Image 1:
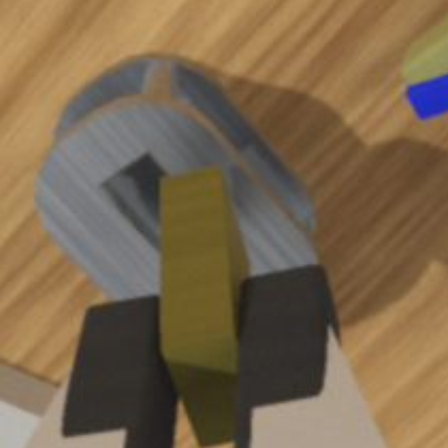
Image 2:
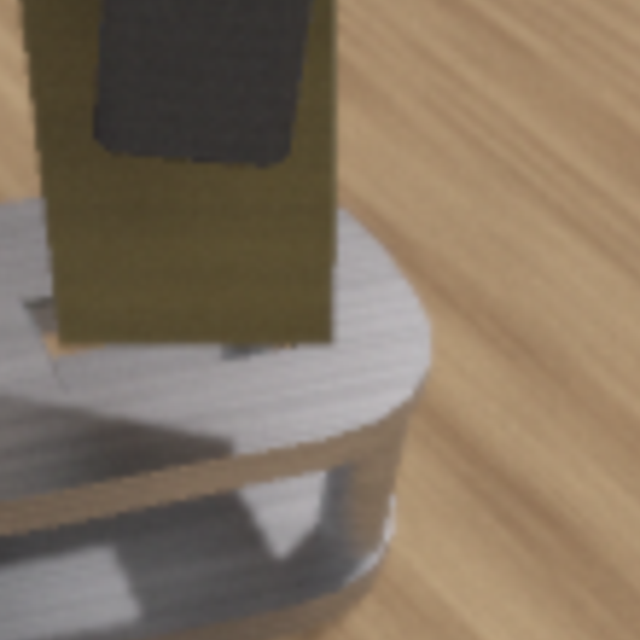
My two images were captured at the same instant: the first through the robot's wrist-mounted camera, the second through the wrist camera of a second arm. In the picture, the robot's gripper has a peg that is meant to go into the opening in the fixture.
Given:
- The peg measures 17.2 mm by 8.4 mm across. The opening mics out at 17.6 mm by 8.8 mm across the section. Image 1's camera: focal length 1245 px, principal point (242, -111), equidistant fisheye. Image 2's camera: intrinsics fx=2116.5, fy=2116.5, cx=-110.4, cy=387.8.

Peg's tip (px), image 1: (205, 220)
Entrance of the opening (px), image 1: (163, 213)
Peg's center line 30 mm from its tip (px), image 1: (214, 366)
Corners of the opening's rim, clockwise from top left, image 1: (101, 187), (147, 154), (224, 239), (178, 269)
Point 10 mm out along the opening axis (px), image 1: (158, 248)
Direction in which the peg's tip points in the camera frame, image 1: [-0.06, -0.35, 0.93]
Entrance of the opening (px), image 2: (169, 321)
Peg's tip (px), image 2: (198, 301)
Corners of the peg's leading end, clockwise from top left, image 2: (72, 258), (336, 258), (334, 346), (59, 344)
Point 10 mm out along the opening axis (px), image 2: (181, 207)
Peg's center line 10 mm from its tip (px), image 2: (192, 180)
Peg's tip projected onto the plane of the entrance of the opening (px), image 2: (188, 392)
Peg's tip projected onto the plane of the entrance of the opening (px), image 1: (208, 193)
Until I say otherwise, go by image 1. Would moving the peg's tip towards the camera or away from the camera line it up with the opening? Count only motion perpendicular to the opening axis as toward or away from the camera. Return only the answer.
Away
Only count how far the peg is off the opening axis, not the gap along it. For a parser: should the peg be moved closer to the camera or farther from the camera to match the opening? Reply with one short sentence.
It should be moved farther from the camera.
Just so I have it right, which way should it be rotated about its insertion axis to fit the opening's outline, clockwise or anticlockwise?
Anticlockwise
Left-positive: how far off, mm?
-6.0 mm
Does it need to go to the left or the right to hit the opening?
left
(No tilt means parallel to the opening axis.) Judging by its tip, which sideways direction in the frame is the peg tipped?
Left
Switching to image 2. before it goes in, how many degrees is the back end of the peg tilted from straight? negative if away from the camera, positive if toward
+3°
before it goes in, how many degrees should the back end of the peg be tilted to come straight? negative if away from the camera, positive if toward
-3°
